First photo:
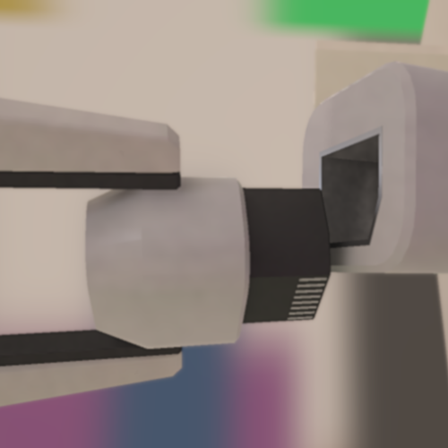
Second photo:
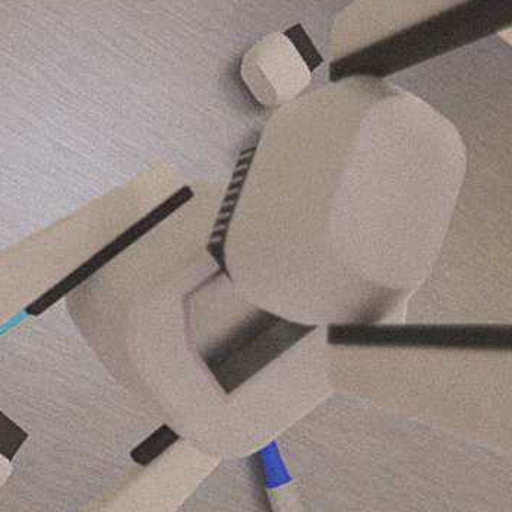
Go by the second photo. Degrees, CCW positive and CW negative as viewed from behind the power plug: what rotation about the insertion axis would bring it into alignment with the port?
-32°
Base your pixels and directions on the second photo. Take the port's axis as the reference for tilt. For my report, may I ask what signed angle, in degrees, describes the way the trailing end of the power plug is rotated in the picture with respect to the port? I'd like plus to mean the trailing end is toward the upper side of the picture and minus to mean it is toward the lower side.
+8°
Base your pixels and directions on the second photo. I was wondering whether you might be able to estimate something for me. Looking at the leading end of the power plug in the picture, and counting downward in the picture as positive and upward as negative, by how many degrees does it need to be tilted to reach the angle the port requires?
-8°
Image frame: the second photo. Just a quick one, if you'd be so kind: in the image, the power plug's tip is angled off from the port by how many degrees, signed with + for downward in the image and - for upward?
+8°
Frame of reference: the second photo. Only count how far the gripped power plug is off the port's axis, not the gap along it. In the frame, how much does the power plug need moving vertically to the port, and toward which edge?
10.7 mm, toward the bottom edge
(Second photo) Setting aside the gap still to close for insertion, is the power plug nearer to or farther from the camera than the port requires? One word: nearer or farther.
nearer
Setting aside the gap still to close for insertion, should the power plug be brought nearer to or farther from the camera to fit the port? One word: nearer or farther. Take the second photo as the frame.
farther
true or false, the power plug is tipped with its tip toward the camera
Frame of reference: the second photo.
true
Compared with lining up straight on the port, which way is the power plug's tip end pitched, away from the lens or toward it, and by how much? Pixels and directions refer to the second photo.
Toward the lens, 4°
